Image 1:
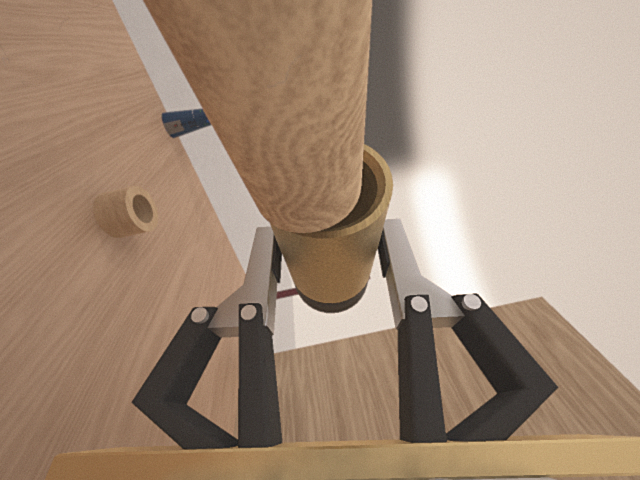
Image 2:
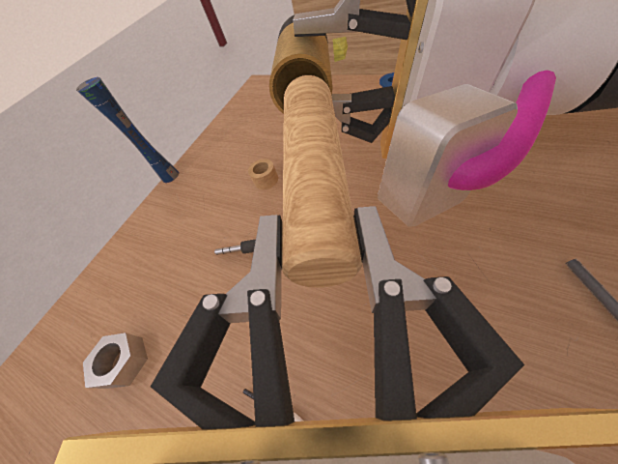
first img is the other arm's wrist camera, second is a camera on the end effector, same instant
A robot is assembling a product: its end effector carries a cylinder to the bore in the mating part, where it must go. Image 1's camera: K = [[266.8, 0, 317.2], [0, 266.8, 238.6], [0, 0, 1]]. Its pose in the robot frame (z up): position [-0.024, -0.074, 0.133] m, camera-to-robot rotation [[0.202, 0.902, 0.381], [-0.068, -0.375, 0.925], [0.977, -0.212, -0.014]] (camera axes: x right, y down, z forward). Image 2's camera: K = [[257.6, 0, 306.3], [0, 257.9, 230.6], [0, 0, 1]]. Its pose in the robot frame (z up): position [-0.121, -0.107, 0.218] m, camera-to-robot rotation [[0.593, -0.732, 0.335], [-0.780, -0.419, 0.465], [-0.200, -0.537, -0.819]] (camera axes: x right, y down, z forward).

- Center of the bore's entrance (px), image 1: (325, 181)
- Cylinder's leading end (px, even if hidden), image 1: (307, 190)
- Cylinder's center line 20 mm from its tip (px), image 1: (294, 131)
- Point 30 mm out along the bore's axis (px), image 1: (318, 71)
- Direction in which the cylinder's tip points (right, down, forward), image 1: [0.11, 0.45, 0.88]
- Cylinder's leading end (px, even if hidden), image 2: (307, 98)
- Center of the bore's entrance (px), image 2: (300, 90)
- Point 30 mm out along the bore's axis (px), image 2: (299, 117)
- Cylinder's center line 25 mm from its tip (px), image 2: (309, 122)
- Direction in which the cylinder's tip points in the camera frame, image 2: [-0.04, -0.83, 0.56]
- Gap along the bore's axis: 0.9 mm
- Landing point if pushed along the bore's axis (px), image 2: (307, 97)
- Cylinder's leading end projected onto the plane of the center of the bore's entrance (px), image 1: (308, 192)

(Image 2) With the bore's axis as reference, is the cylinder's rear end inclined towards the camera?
No

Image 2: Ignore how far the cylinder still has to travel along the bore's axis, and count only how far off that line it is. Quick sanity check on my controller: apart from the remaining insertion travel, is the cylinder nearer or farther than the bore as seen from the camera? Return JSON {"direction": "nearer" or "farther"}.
{"direction": "farther"}

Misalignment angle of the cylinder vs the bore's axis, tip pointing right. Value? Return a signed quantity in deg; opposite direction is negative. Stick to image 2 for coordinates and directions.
-3.0

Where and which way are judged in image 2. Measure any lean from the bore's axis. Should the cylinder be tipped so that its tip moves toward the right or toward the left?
Its tip should move toward the right.

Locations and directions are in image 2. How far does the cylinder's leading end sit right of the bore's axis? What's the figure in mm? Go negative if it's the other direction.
+4.2

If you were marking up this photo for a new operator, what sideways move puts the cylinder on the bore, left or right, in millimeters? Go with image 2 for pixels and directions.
Left, 4.2 mm

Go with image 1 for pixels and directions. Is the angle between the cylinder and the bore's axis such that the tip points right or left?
Right

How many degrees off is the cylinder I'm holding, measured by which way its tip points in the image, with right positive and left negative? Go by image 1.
2.7°
